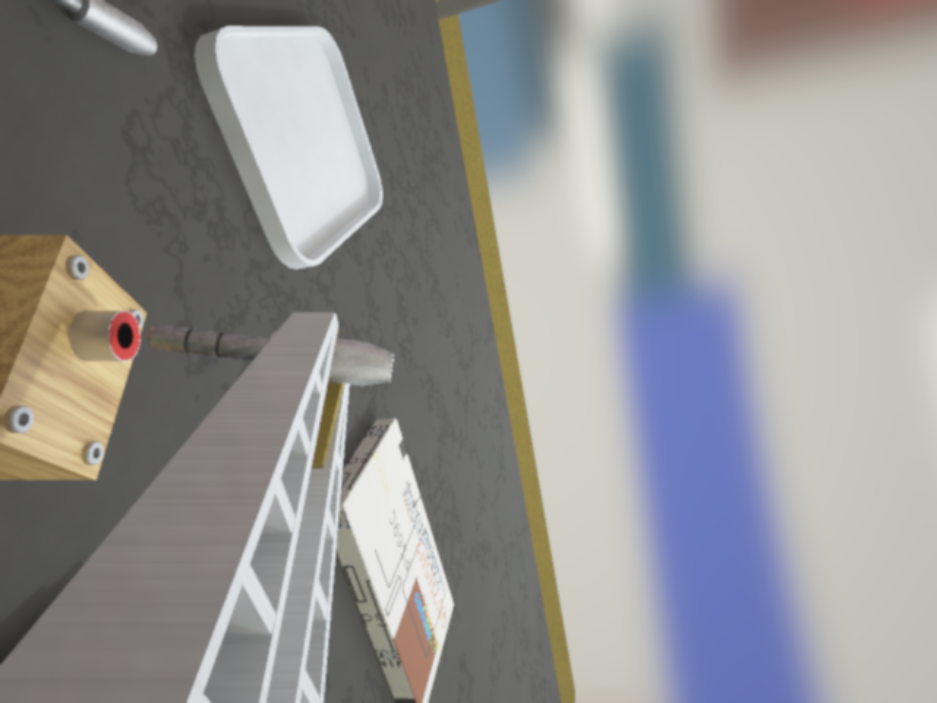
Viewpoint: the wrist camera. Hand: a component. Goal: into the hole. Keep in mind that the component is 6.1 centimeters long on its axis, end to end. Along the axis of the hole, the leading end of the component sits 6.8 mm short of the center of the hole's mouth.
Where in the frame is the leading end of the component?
[151, 335]
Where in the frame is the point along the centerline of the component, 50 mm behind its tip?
[350, 362]
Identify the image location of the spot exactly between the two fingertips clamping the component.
[322, 349]
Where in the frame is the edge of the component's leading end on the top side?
[153, 327]
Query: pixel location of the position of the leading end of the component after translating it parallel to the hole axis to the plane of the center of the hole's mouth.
[125, 335]
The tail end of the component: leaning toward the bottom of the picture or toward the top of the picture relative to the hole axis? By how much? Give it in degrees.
down, 8°
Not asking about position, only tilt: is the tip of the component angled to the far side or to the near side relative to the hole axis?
near side
